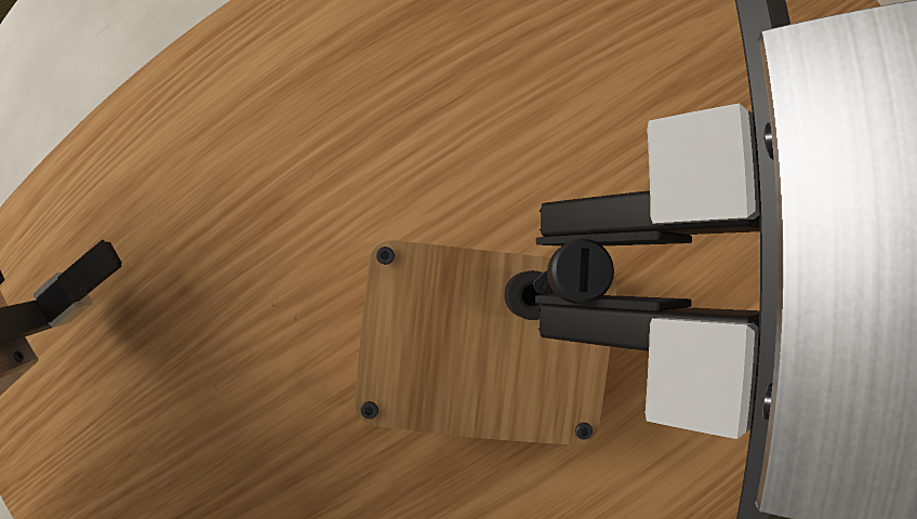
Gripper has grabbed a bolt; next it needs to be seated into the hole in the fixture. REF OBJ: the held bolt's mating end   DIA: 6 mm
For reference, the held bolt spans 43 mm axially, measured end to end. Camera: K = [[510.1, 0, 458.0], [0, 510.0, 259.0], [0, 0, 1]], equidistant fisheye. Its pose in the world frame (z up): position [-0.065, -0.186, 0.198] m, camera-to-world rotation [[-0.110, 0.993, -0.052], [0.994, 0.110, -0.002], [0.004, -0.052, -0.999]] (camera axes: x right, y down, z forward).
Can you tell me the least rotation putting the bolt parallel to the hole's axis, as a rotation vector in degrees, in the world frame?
[-1, 3, 0]
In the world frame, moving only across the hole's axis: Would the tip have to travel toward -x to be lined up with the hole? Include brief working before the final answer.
Move to the right ≈ 1.0 mm, along [-0.11, 0.99, 0.00]
Move toward the bottom of the picture ≈ 3.4 mm, along [0.99, 0.11, 0.00]
x: 1.0 × -0.11 + 3.4 × 0.99 = 3.3 mm
Answer: no
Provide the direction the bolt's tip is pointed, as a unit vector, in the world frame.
[0.05, 0.01, -1.00]
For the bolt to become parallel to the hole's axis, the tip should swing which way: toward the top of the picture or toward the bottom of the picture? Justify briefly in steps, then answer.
Tip at (544, 284)
30 mm back along its center line: (569, 275)
If it were straight, that would be at (570, 283)
The difference has a component of 7.9 px toward the top of the picture
At about 5.02 px/mm, that's 7.9 / 5.02 = 1.6 mm
Its back end leans asin(1.6 / 30) = 3° that way, so its tip points toward the bottom of the picture
Answer: up
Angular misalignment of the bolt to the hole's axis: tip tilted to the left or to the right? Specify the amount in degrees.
0°
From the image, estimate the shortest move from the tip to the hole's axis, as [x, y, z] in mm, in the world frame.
[3.3, 1.4, 0.0]
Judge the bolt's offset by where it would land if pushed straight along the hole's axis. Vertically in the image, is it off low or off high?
High
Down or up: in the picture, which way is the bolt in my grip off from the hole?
up
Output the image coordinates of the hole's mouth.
(533, 295)
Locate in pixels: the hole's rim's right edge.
(544, 295)
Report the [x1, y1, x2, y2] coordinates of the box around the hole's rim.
[522, 284, 544, 306]
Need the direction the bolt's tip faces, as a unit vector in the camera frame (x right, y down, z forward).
[0.00, 0.10, 0.99]
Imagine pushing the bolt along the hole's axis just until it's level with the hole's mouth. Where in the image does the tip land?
(530, 284)
